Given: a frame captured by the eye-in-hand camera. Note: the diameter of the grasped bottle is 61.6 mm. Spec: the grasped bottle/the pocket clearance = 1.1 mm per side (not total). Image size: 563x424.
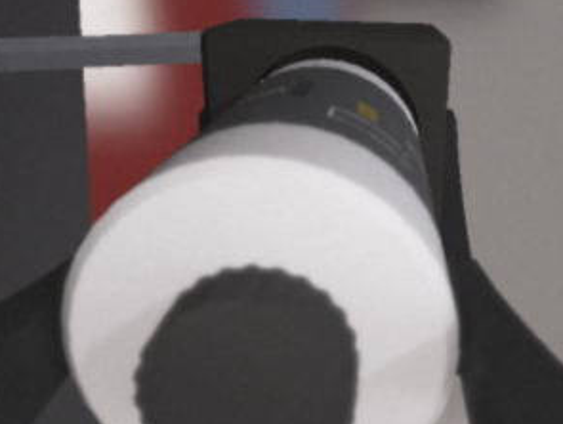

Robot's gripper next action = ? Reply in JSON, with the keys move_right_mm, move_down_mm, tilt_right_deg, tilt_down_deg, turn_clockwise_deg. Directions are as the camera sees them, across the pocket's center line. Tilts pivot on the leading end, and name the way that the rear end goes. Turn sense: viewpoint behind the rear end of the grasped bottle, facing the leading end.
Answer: {"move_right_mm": 0.0, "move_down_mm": -0.7, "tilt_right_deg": 0, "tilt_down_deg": 0, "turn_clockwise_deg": 0}
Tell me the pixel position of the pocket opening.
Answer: [329, 140]
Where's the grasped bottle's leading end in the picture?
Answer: [325, 157]
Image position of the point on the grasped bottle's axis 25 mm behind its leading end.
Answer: [318, 178]
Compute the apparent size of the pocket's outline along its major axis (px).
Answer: 183
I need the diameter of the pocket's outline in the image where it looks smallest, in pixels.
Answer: 177
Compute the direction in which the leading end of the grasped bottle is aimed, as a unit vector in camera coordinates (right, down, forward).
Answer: [0.00, -0.38, 0.92]
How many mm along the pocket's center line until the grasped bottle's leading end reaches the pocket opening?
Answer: Unclear from nearly end-on: probably 6 to 32 mm. A look from the side would settle it.
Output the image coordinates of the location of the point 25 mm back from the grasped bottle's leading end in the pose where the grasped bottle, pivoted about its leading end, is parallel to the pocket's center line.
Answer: [319, 178]
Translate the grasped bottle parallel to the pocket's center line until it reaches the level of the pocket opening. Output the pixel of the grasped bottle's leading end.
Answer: [329, 142]
